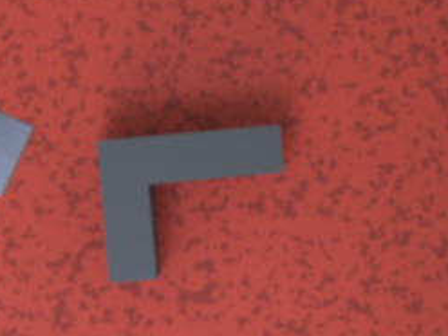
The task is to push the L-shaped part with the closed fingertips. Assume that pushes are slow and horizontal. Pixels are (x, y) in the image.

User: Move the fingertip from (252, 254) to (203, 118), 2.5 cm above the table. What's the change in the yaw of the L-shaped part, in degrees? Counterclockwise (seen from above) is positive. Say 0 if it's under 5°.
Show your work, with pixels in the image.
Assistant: In the image, it goes mostly up.
The center of mass is at (171, 182).
The push's line passes right of the center of mass.
Pushing up, right of the center of mass, turns it counterclockwise.
Answer: 42
